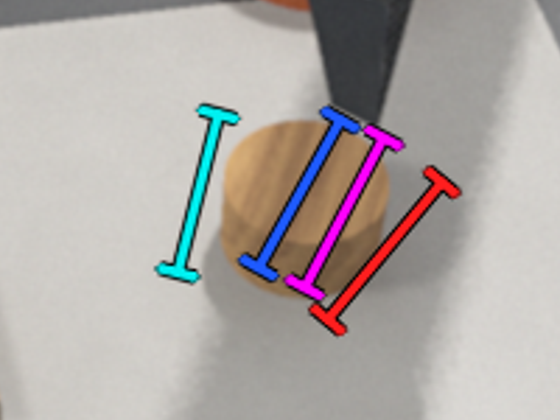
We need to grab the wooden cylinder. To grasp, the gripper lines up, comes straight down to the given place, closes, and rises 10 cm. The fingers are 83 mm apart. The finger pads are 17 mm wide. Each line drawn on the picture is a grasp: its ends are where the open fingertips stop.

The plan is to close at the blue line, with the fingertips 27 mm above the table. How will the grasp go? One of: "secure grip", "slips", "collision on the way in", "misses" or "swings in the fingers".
secure grip
